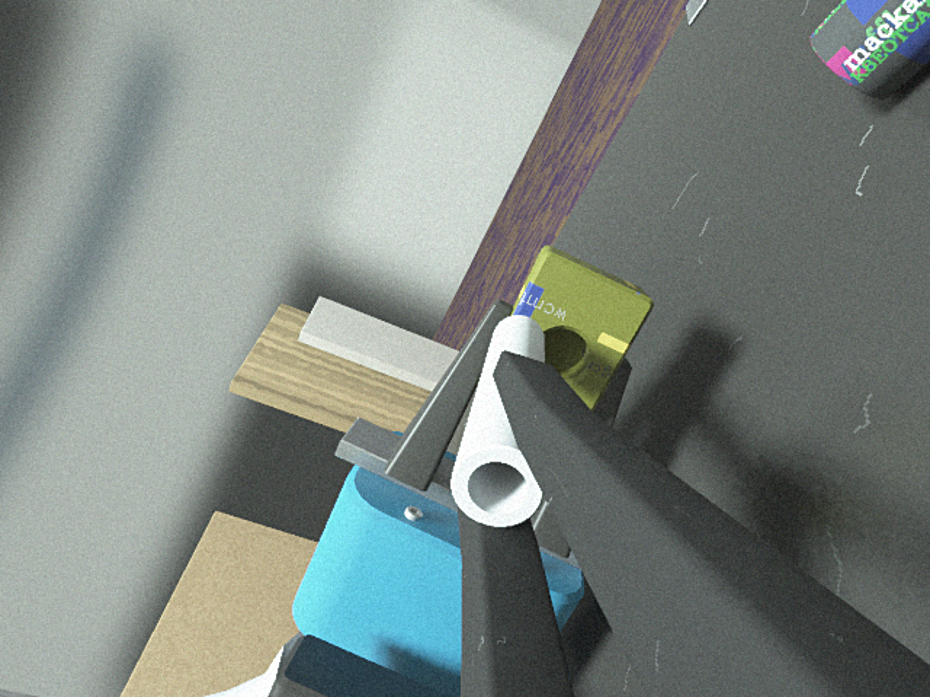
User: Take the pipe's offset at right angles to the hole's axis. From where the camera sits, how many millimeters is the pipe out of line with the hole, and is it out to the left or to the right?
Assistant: 11.2 mm, to the left
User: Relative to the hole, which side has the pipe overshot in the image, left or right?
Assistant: Left
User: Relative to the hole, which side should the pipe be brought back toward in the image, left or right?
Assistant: Right
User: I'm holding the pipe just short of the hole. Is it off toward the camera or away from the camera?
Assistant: It's off toward the camera.
